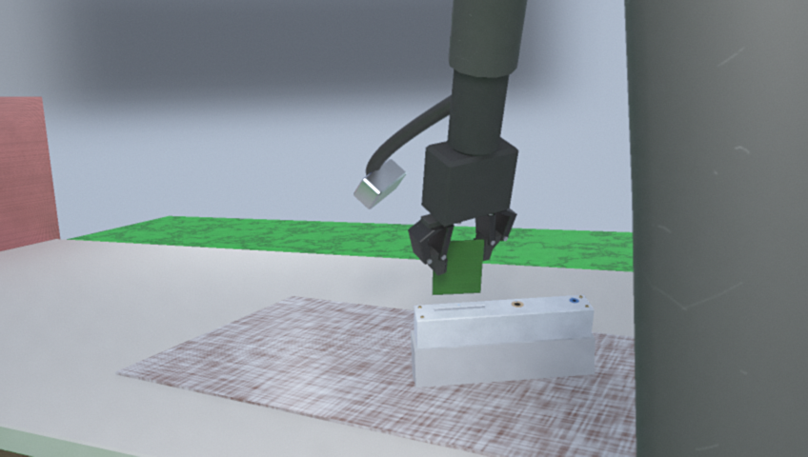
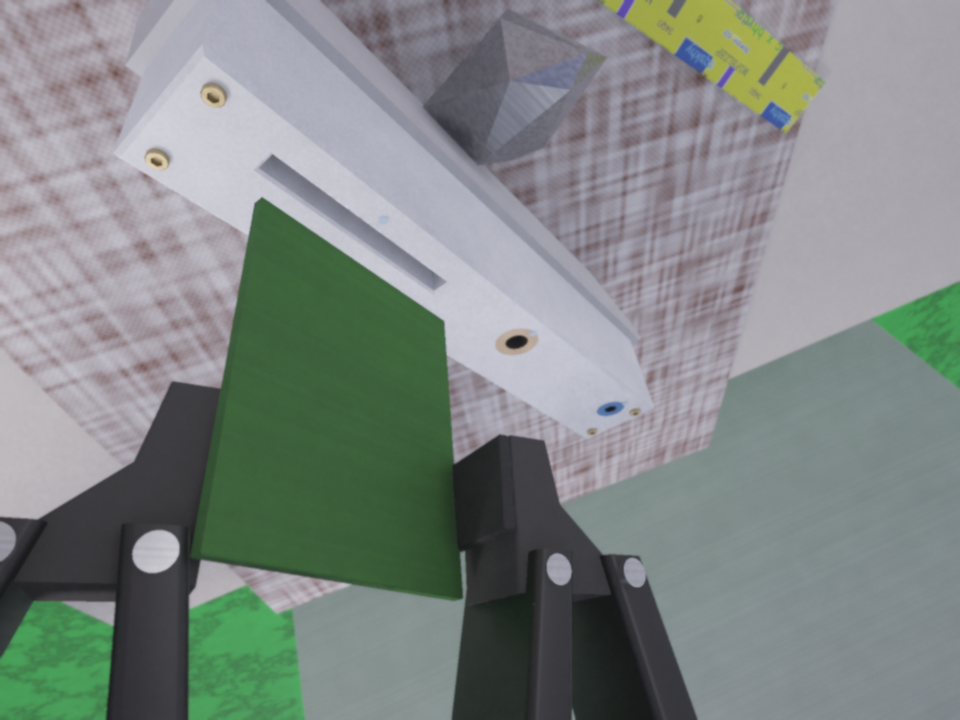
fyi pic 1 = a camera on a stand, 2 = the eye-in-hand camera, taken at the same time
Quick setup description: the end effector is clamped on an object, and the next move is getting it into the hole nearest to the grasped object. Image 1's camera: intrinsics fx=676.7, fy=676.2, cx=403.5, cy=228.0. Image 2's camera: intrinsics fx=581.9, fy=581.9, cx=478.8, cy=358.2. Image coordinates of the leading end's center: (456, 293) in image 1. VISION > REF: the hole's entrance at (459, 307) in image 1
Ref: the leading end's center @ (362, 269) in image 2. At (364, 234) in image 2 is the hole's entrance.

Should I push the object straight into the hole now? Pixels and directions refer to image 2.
Not yet. Swing the object's tail end 2° right and 3° to the near side, pivoting on its leading end. Move the object 4 mm to the far side. Then push it straight in.

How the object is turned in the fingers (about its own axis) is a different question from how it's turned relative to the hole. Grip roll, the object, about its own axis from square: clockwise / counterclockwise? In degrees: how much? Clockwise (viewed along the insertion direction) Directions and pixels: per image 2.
clockwise, 25°

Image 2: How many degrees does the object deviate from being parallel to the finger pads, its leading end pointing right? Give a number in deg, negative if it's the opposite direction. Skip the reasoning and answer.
0
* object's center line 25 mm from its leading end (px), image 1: (457, 272)
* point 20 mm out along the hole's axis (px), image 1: (460, 290)
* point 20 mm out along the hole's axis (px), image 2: (366, 302)
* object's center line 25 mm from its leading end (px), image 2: (359, 377)
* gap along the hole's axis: 15 mm
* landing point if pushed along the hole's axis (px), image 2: (361, 219)
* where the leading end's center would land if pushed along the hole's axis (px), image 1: (456, 306)

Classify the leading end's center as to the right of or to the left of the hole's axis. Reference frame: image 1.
left
